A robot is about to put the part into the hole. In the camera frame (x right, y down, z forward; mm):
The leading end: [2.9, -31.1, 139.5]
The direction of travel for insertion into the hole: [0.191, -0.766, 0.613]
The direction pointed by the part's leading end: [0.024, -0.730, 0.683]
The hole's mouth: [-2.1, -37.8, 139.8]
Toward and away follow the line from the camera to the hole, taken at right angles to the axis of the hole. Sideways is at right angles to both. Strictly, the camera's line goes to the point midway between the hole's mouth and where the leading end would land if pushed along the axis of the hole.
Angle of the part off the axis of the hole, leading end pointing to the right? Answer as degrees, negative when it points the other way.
-8

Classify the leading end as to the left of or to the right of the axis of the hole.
right

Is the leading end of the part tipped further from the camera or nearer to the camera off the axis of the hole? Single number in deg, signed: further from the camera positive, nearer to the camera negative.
7

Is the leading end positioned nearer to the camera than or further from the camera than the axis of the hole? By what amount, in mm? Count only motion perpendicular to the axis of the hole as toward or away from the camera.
further, 2.3 mm
